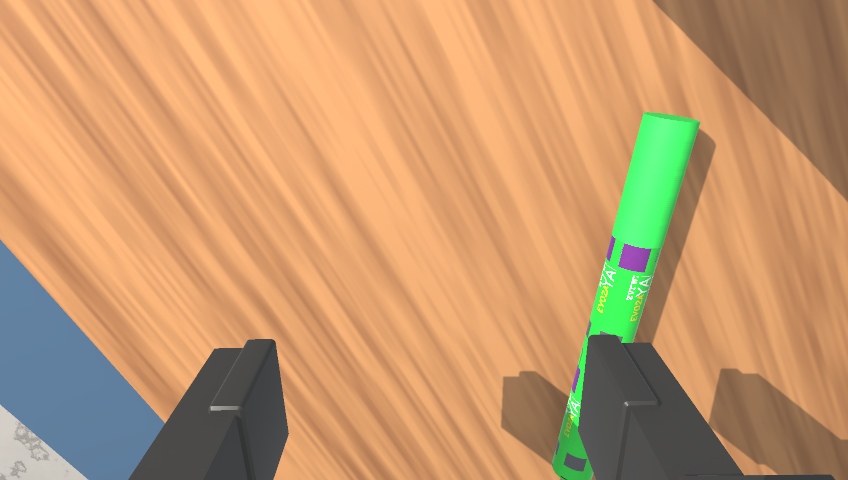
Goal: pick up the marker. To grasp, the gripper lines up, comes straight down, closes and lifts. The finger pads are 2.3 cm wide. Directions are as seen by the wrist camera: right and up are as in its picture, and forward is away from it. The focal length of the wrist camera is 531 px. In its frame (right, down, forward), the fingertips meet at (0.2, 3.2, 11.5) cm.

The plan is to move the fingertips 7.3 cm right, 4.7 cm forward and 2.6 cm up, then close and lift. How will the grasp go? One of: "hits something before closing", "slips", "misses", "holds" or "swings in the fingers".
misses

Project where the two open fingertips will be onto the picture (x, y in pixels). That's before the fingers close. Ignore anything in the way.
(561, 259) and (774, 255)

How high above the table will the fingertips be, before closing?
2.2 cm

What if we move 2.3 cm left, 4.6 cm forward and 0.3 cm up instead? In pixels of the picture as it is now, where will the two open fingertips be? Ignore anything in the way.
(248, 336) and (461, 333)
